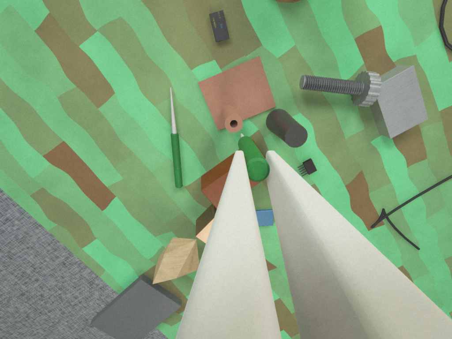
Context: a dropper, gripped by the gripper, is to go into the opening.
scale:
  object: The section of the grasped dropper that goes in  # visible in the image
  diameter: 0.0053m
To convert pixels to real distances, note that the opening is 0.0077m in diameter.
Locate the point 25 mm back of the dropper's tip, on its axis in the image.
(243, 137)
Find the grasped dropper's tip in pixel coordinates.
(241, 134)
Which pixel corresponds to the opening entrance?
(233, 123)
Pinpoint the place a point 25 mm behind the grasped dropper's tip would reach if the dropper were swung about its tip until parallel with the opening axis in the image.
(245, 143)
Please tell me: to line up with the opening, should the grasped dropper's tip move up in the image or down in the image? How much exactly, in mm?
4.4 mm down
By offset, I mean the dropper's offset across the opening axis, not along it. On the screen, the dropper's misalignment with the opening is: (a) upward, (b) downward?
(a) upward
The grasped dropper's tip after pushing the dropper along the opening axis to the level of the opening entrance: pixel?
(233, 119)
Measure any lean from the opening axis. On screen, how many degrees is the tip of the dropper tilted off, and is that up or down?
8°, down
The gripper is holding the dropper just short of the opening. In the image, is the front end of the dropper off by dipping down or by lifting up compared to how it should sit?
down
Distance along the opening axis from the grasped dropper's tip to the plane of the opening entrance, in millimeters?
Unclear from nearly end-on: roughly 38 to 68 mm. A side view would settle it.
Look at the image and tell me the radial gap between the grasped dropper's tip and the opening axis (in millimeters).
4.4
